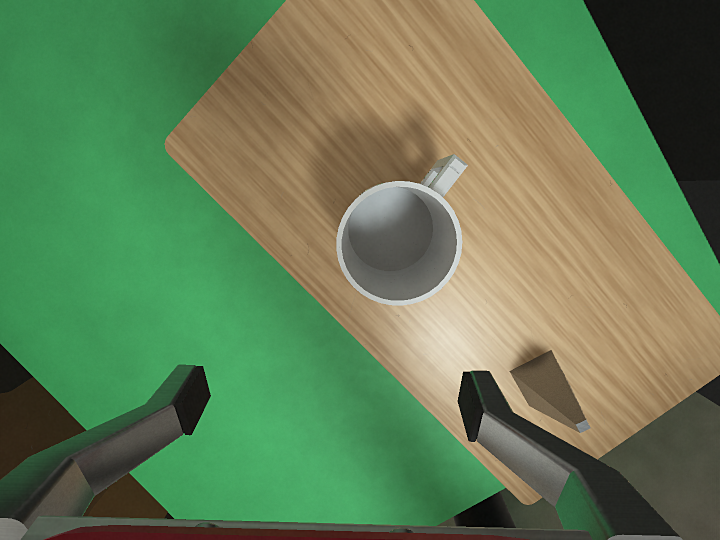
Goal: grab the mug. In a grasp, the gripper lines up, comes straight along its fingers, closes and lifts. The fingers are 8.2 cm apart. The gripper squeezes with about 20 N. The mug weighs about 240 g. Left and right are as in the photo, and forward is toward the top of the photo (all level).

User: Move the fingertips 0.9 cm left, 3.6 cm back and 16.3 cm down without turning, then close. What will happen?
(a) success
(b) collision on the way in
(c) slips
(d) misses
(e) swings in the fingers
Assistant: d

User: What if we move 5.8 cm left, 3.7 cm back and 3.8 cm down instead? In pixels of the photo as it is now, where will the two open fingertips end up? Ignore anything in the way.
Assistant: [123, 409] and [303, 413]

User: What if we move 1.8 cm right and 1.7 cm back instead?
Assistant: [266, 426] and [512, 432]

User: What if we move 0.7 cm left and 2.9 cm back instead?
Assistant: [194, 456] and [433, 461]

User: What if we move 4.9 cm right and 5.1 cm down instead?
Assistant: [360, 324] and [539, 327]

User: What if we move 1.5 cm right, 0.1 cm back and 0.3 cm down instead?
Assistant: [256, 379] and [503, 384]

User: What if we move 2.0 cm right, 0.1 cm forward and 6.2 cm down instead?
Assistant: [302, 312] and [470, 315]

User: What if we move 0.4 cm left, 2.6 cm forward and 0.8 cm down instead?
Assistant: [197, 296] and [445, 300]
